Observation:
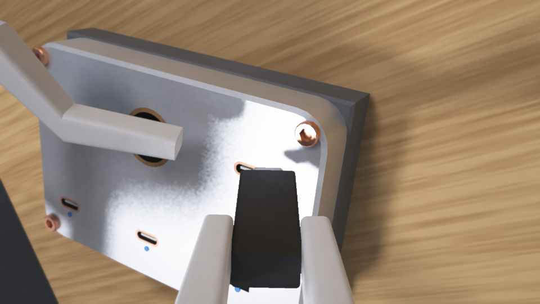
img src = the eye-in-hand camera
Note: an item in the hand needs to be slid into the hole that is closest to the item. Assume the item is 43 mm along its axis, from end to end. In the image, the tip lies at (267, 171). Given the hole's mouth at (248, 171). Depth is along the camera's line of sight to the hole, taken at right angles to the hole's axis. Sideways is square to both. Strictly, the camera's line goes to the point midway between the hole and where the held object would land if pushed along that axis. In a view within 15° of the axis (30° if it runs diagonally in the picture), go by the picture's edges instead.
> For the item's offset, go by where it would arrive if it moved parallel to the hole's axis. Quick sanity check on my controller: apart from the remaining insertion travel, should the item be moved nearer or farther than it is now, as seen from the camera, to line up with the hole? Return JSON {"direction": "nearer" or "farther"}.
{"direction": "farther"}

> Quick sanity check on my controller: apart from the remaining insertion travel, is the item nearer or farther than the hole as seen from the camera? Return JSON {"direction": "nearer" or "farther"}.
{"direction": "nearer"}

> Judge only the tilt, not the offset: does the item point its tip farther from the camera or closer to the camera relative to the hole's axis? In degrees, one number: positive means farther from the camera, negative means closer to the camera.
+20.2

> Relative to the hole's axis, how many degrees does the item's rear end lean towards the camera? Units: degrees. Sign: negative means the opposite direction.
+20.2

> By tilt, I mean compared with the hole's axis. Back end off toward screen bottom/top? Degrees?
Toward screen bottom, 21.0°

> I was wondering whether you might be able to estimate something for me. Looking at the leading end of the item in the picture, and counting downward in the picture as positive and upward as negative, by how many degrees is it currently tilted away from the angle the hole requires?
-21.0°

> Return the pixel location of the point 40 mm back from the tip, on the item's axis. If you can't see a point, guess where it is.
(266, 262)

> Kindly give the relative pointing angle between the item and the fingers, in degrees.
0.0 degrees

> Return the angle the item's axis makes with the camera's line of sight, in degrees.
26.5 degrees

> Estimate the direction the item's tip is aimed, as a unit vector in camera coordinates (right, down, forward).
[0.00, -0.41, 0.91]

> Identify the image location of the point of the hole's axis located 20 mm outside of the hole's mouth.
(208, 197)

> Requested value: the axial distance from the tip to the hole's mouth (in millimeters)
6 mm

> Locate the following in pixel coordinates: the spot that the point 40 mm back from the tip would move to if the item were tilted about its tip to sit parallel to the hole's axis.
(172, 236)

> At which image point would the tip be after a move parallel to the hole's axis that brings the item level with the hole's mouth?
(278, 163)
